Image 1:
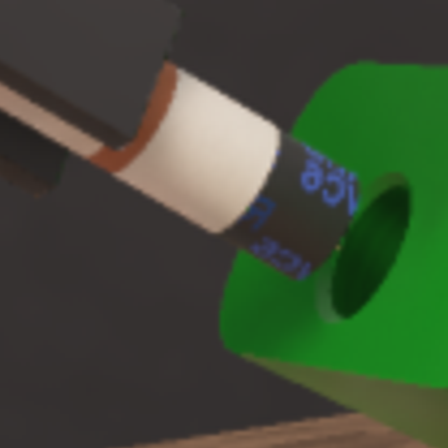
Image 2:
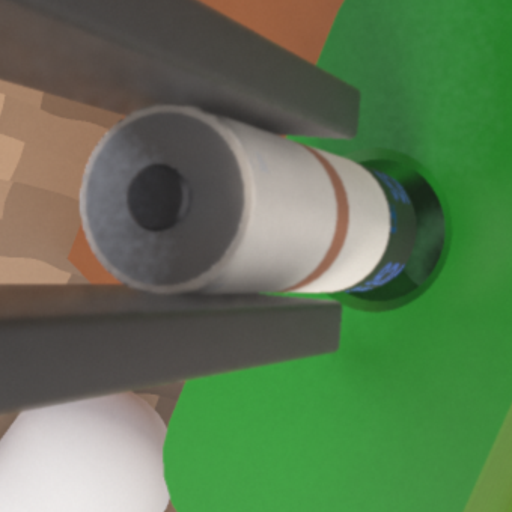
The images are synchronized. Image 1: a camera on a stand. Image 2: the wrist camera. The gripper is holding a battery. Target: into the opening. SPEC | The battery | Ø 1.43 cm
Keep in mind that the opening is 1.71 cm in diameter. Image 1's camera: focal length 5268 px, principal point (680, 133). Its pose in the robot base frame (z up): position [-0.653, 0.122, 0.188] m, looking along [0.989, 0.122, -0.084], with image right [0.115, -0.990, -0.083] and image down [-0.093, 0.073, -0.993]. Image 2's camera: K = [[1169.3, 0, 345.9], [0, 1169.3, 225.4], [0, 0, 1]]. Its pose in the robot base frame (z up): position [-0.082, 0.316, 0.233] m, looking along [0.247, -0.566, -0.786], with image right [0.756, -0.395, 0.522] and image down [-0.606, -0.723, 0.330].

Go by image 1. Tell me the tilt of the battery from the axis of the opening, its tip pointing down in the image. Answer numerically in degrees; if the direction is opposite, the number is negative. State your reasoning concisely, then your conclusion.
Tip at (326, 228)
20 mm back along its center line: (186, 145)
If it were straight, that would be at (183, 157)
The difference has a component of 12.4 px up in the image
At about 8.66 px/mm, that's 12.4 / 8.66 = 1.4 mm
Its rear end leans asin(1.4 / 20) = 4° that way, so its tip points down in the image
Final answer: 4
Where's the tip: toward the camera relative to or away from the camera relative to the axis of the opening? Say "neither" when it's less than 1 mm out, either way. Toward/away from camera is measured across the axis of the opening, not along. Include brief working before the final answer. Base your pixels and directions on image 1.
Image 1: tip at (326, 228), opening at (363, 247)
Image 2: tip at (356, 228), opening at (373, 229)
Let g be the gap along the axis, d the offset away from image 1's camera, and s the offset downward in image 1
s ≈ 0.0 mm
In image 1 it looks 4.9 mm out along the axis: 0.91 g + 0.41 d = 4.9
In image 2 it looks 0.0 mm across the axis (down is positive): -0.88 d - 0.47 s = 0.0
Solving: g = 5.4 mm, d = 0.0 mm
Final answer: neither
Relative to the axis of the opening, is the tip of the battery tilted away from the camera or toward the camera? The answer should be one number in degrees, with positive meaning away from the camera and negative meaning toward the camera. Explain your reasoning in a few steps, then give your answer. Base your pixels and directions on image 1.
Tip at (326, 228)
20 mm back along its center line: (186, 145)
If it were straight, that would be at (183, 157)
The difference has a component of 4.1 px away from the camera
At about 3.26 px/mm, that's 4.1 / 3.26 = 1.3 mm
Its rear end leans asin(1.3 / 20) = 4° that way, so its tip points toward the camera
Final answer: -4
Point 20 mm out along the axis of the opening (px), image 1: (222, 177)
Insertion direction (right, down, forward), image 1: [0.79, 0.42, 0.45]
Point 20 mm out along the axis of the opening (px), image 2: (303, 224)
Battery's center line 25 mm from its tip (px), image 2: (280, 216)
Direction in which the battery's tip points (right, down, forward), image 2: [0.29, 0.05, 0.95]
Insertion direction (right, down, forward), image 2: [0.38, 0.03, 0.92]
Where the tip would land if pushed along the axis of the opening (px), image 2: (373, 229)
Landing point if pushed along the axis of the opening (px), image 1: (363, 247)
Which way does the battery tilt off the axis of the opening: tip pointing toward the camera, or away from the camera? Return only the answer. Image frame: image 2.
Away
